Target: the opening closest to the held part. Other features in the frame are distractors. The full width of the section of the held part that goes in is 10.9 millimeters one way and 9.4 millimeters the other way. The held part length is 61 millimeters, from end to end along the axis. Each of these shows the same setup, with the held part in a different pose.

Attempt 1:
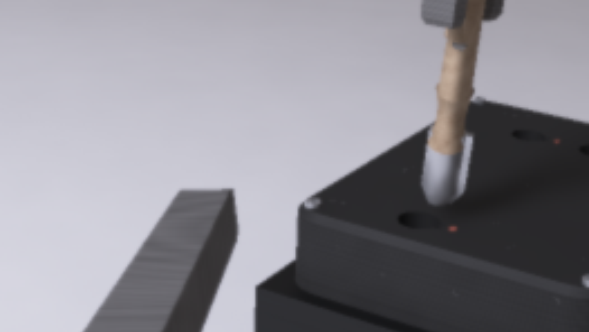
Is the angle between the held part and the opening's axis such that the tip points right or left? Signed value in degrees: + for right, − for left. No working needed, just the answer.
-3.6

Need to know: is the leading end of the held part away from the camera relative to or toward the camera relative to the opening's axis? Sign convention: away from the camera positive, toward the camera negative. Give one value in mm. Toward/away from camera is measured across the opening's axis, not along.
1

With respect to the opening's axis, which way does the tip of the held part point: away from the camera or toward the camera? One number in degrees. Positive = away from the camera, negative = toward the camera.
2.9

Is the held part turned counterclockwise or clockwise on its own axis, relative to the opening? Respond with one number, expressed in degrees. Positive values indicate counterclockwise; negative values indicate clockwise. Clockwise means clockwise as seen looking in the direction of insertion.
18.0
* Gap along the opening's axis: 5 mm

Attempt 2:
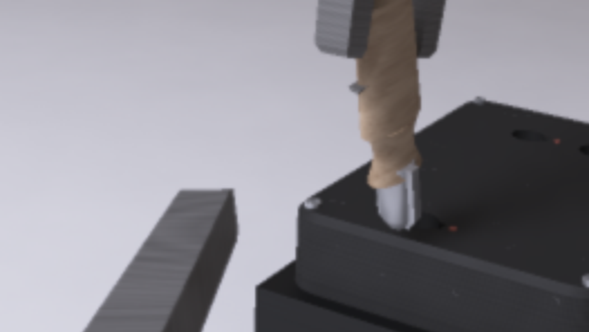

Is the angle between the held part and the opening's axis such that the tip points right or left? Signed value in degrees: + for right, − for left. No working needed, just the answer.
6.2

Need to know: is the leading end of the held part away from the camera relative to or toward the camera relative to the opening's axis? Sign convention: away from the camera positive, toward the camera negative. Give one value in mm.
-13

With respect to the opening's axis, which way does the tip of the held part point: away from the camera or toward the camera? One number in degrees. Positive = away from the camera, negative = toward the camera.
17.7

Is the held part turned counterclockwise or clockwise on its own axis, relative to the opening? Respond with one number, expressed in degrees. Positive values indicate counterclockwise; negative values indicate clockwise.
-13.9
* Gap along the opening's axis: 5 mm

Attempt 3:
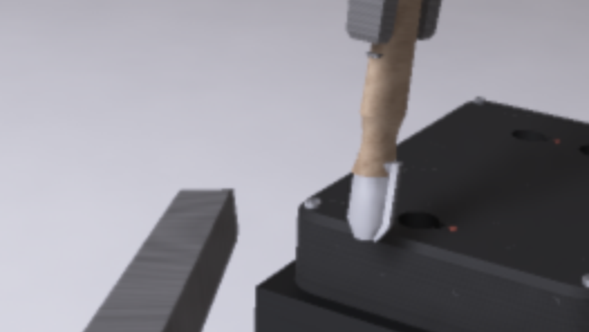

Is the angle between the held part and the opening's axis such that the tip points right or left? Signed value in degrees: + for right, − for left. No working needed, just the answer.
-4.6

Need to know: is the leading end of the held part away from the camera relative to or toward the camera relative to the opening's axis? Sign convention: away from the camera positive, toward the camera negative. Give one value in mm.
-17

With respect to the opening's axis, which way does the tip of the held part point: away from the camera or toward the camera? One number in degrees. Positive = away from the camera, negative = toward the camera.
-7.9

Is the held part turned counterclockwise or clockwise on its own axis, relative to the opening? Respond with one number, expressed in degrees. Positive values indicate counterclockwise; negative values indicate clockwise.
0.6
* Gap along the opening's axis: 3 mm

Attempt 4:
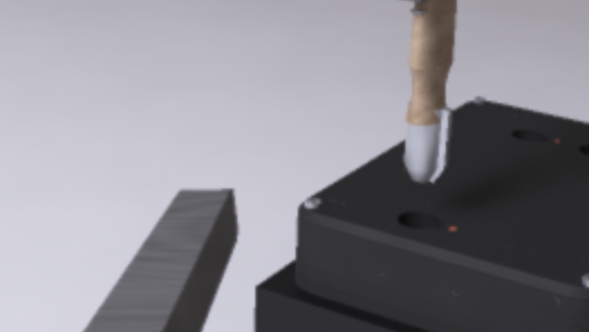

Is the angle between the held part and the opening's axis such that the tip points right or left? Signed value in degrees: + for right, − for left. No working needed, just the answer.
0.0

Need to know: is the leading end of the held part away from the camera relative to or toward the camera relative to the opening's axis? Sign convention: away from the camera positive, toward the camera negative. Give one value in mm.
0

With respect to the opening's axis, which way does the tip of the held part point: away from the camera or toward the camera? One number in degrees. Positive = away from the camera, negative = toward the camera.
0.0

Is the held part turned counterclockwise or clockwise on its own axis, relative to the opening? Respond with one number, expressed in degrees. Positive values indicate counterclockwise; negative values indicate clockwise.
0.0
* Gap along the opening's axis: 11 mm

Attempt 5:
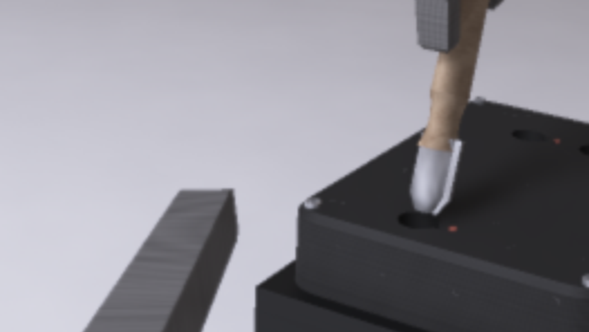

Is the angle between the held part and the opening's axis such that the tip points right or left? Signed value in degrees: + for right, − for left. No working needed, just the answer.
-7.6

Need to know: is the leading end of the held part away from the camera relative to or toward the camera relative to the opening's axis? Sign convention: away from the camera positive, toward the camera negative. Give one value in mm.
1

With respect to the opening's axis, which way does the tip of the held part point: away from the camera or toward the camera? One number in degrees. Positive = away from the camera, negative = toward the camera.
-15.9

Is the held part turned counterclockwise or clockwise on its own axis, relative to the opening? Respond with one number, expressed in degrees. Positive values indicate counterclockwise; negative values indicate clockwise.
0.0
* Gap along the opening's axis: 2 mm

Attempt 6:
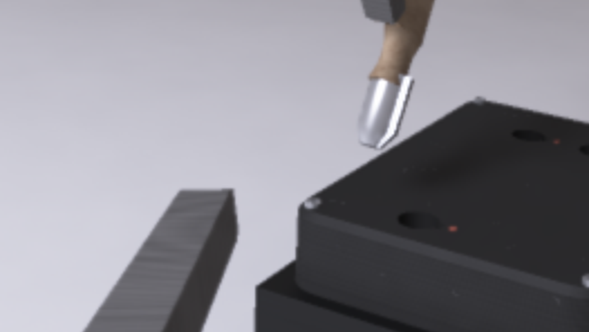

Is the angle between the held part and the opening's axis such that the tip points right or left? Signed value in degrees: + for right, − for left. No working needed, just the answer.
-12.9

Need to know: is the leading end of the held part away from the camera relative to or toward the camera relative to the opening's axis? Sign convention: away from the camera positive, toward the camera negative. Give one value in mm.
8

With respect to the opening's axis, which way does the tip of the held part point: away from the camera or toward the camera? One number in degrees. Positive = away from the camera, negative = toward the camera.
-28.9

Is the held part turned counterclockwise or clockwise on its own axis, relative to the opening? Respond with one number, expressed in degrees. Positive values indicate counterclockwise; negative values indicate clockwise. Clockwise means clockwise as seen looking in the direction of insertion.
-0.6
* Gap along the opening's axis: 16 mm

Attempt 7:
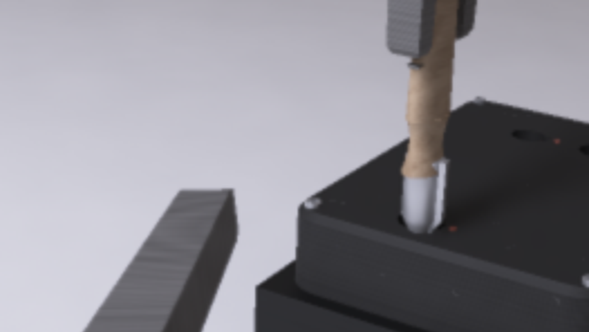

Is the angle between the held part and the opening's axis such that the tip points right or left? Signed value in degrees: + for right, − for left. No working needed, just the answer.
0.0

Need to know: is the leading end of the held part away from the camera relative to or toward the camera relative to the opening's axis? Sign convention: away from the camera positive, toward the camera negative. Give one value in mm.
-6

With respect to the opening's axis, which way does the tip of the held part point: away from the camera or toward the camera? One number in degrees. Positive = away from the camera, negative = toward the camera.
0.0

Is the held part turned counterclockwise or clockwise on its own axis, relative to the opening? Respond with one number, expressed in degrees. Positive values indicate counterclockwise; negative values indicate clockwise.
-0.2
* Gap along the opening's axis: 0 mm
